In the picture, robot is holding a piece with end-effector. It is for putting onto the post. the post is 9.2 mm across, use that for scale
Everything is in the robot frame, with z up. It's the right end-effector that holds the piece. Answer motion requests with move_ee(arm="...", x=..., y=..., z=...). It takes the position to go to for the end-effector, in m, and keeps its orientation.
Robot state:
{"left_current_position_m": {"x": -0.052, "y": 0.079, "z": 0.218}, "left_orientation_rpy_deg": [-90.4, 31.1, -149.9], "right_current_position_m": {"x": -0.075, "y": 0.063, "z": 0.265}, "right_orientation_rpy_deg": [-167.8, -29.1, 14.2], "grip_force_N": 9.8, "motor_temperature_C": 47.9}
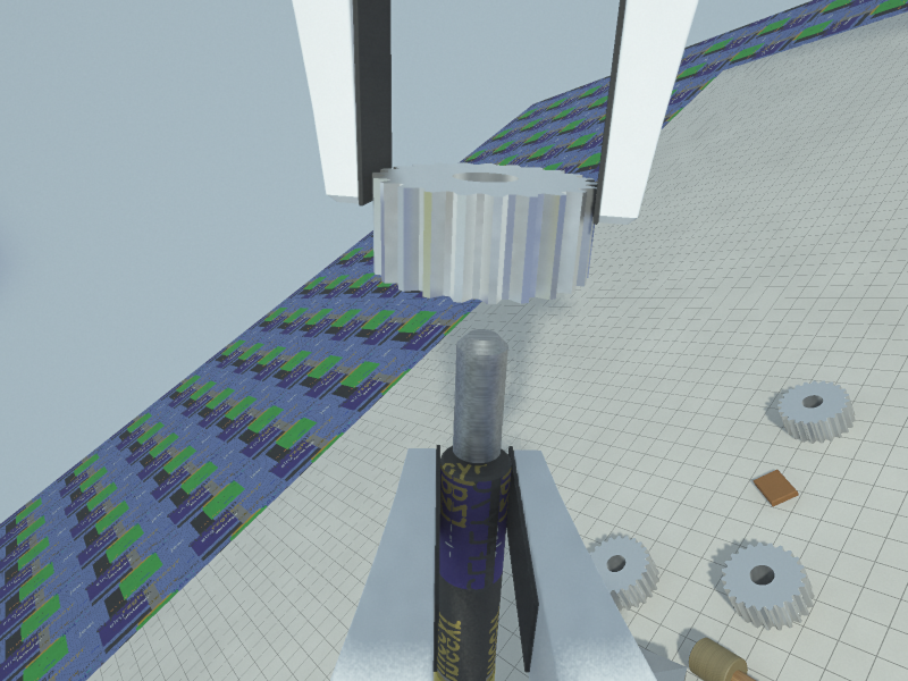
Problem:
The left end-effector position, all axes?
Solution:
{"x": -0.052, "y": 0.079, "z": 0.218}
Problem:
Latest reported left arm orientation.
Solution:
[-90.4, 31.1, -149.9]
